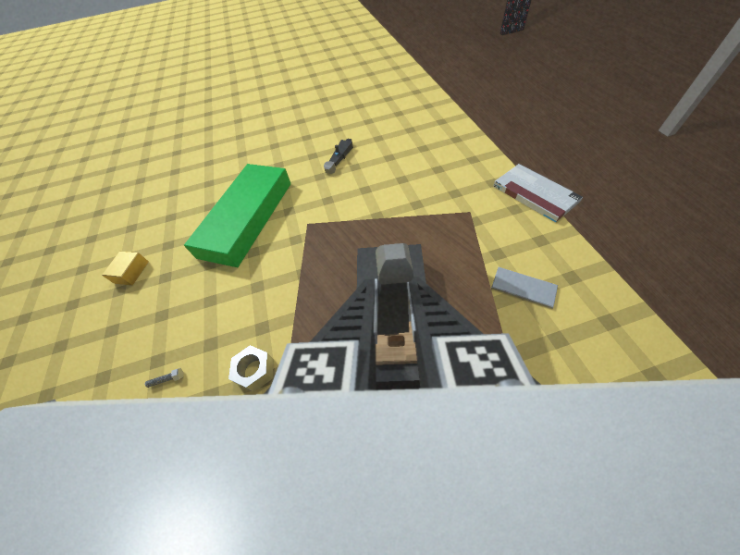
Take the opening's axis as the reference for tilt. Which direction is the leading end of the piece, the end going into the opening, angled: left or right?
left
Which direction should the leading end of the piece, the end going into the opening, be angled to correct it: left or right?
right
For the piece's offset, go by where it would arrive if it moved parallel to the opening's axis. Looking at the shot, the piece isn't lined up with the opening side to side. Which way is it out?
Left
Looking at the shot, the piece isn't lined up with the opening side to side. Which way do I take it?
Right
